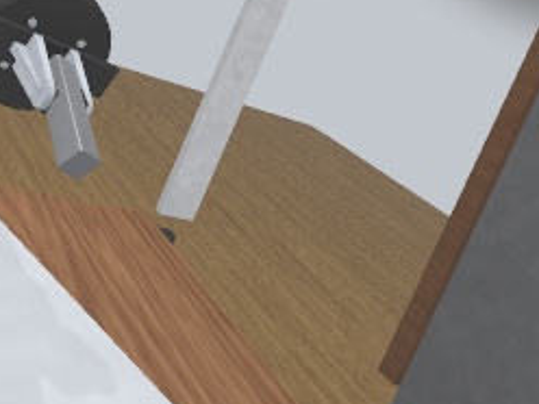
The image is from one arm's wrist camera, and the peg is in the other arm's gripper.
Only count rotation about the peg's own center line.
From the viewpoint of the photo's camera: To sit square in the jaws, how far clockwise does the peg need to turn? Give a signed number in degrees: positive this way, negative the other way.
-16
